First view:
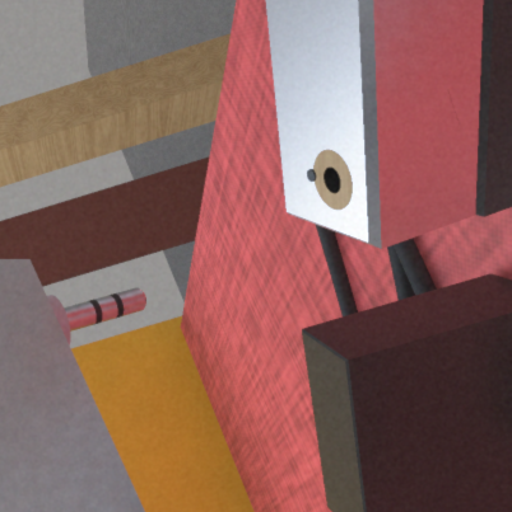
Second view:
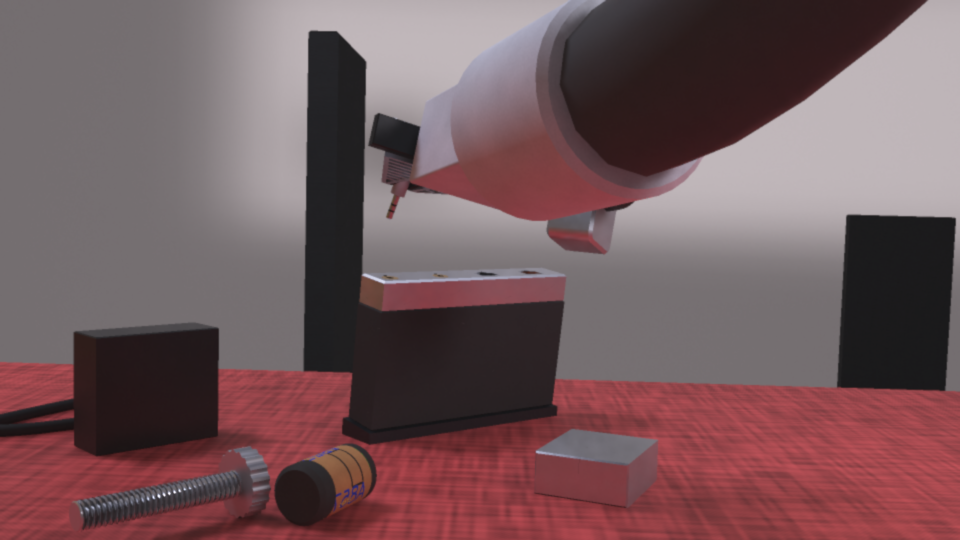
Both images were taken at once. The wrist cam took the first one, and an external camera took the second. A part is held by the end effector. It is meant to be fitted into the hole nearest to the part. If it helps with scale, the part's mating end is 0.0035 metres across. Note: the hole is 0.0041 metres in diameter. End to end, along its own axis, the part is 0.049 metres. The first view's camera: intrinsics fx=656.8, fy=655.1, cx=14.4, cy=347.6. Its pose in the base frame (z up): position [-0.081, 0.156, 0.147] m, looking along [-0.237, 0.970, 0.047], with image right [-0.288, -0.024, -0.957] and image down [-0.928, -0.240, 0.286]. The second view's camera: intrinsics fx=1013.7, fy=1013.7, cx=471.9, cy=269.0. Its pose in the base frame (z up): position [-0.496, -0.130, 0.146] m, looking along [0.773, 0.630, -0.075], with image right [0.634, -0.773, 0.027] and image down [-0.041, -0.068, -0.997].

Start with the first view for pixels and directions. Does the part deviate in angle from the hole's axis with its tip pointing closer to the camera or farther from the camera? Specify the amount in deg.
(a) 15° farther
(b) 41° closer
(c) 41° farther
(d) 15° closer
a
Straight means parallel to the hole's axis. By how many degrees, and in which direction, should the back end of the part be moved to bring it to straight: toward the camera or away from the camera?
15°, away from the camera
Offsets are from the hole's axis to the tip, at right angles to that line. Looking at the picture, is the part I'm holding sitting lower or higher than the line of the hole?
lower
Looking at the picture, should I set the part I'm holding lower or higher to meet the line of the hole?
higher
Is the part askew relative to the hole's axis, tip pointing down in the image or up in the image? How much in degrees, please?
Down, 4°
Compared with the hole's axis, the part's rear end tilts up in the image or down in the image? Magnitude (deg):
Up, 4°
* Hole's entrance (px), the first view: [332, 180]
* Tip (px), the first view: [141, 298]
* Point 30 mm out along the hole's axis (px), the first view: [147, 245]
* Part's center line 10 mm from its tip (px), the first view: [82, 315]
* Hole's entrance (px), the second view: [390, 277]
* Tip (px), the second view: [388, 218]
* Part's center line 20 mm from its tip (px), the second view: [401, 184]
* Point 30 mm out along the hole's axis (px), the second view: [394, 223]
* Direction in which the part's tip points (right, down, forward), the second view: [-0.35, 0.91, 0.22]
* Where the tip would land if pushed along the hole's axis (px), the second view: [383, 279]
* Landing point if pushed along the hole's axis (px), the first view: [348, 224]
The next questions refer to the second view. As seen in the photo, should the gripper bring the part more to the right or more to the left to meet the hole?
It should bring it more to the right.
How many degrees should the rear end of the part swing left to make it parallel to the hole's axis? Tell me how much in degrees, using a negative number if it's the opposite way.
15
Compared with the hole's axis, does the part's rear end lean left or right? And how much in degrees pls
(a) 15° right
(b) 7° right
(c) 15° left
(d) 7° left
a
